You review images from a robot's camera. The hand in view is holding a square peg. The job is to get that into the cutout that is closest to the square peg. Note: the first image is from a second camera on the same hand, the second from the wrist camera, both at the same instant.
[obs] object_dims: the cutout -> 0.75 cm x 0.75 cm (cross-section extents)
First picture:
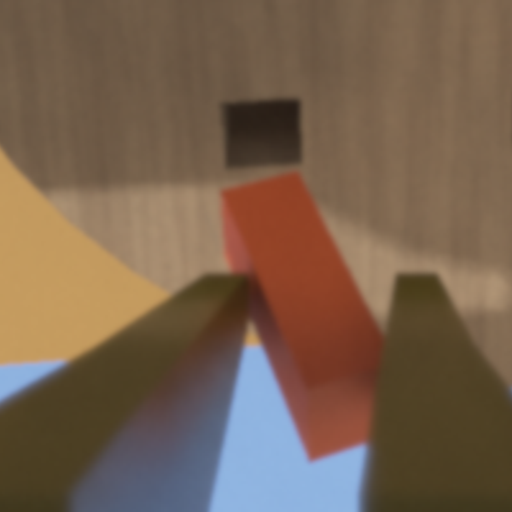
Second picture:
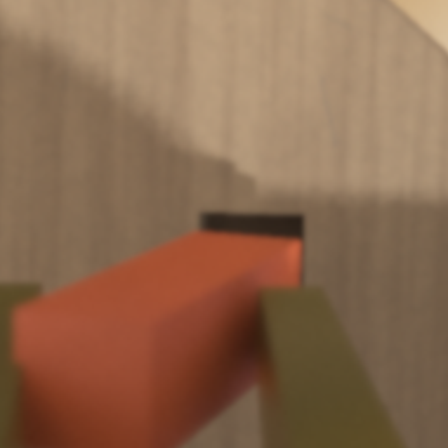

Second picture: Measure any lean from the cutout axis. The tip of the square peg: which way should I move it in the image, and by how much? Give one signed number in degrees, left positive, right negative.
17°
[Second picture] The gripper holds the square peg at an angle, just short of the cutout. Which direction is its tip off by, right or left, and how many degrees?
Right, 17 degrees
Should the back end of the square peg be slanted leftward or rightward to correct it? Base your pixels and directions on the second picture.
It should be slanted rightward.
